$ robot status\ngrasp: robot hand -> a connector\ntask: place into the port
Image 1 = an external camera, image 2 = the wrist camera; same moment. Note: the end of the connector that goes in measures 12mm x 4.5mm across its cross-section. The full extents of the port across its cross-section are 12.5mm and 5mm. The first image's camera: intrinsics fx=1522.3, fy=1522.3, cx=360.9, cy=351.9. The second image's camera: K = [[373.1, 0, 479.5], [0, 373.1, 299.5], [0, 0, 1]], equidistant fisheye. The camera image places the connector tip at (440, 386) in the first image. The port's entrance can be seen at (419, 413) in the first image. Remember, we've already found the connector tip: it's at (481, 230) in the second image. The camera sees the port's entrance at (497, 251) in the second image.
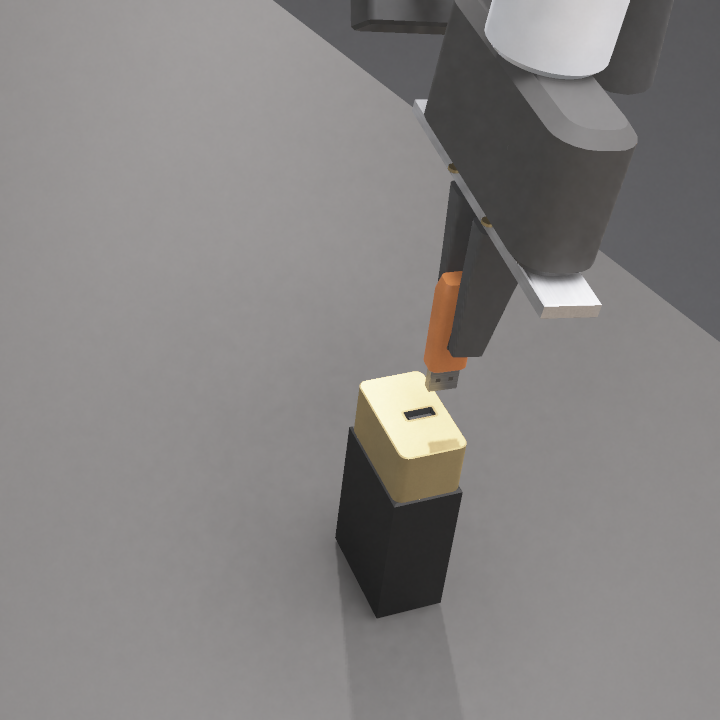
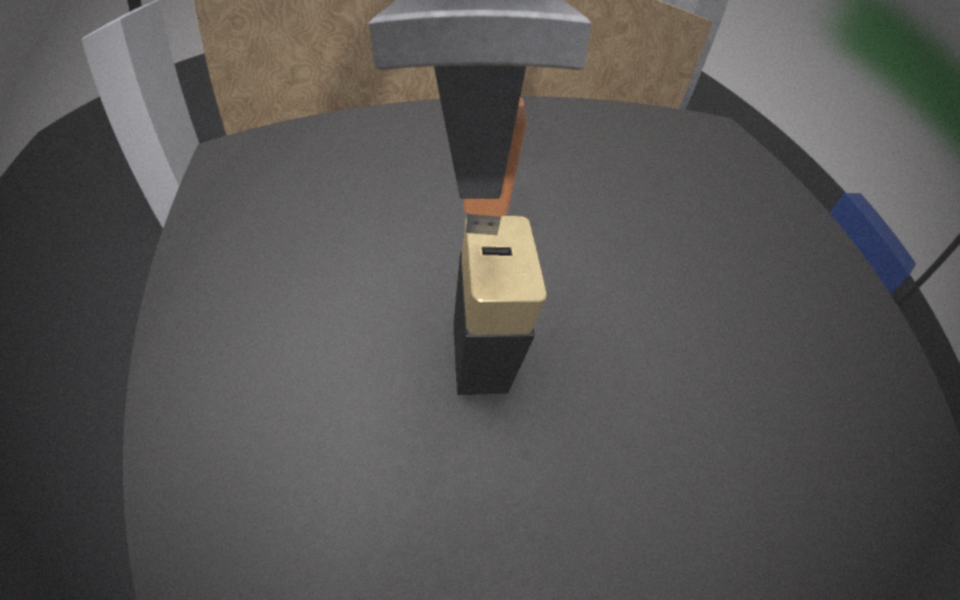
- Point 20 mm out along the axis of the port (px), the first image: (425, 375)
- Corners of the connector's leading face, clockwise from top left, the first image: (424, 384), (452, 381), (456, 388), (428, 392)
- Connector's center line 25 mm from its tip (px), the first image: (449, 337)
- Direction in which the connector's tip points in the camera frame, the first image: [-0.10, 0.76, 0.64]
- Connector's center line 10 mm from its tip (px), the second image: (484, 210)
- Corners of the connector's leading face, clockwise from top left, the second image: (466, 225), (497, 227), (497, 236), (465, 233)
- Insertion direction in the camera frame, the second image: [-0.11, 0.58, 0.81]
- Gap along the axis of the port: 11.9 mm
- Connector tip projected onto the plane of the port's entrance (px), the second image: (478, 251)
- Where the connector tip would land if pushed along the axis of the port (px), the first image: (436, 409)
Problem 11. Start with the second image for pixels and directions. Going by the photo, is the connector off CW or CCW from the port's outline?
It's off 5° CW.
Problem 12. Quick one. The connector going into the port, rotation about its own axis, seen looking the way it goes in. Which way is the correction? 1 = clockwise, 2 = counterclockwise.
2
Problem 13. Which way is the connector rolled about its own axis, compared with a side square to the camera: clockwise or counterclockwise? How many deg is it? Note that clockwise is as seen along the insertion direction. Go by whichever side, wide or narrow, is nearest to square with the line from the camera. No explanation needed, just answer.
Counterclockwise, 6°
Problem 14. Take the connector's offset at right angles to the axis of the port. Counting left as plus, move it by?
-7.4 mm
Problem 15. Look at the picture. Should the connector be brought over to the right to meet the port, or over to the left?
right
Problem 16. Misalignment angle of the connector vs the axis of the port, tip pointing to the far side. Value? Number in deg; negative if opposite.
0
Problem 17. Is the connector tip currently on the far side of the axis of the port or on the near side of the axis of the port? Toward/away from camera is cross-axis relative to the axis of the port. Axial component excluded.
Near side
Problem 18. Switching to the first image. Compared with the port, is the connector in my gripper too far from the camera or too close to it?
It's too far from the camera.
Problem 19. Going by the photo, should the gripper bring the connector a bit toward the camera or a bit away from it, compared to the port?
A bit toward the camera, 4.4 mm.
